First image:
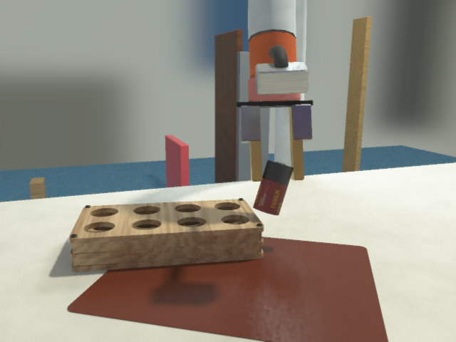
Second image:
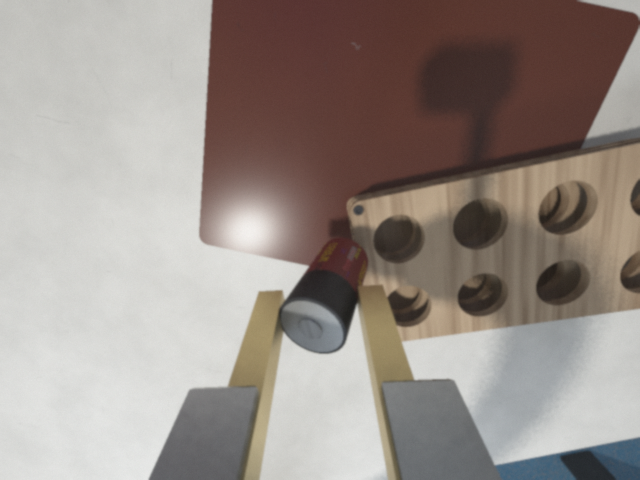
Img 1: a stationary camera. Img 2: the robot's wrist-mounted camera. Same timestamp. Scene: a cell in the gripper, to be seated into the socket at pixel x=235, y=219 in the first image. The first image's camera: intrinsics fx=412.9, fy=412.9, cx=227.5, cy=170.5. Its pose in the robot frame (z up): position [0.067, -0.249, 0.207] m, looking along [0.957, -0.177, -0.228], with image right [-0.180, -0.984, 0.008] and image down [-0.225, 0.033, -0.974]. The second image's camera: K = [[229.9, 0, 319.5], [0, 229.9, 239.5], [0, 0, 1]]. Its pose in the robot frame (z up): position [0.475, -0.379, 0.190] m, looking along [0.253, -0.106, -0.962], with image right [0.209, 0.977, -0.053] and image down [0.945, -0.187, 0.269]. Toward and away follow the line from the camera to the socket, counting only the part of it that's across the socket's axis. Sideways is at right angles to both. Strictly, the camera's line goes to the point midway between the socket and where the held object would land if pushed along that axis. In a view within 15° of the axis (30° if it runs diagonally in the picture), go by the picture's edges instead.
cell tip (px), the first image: [265, 211]
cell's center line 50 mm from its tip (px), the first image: [277, 172]
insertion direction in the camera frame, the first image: [-0.01, 0.97, 0.23]
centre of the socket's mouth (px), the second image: [398, 239]
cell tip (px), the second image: [343, 259]
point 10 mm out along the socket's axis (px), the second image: [403, 243]
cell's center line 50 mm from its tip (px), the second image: [318, 310]
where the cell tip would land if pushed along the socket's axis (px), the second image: [343, 256]
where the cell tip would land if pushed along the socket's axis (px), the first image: [265, 216]

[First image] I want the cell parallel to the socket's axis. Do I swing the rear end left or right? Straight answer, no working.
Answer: left

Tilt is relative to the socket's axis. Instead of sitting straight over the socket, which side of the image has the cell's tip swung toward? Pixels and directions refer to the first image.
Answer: Left

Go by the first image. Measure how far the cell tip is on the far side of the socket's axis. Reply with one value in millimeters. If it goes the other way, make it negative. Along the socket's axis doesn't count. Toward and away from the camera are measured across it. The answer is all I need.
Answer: 13.8

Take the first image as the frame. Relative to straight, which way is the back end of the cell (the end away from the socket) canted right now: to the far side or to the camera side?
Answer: Far side

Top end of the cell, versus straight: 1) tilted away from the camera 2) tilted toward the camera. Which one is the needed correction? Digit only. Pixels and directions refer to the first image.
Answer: 2

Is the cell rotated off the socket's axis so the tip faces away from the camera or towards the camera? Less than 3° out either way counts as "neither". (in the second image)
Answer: neither

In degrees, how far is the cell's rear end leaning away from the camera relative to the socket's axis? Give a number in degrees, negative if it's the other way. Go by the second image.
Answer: 1.4
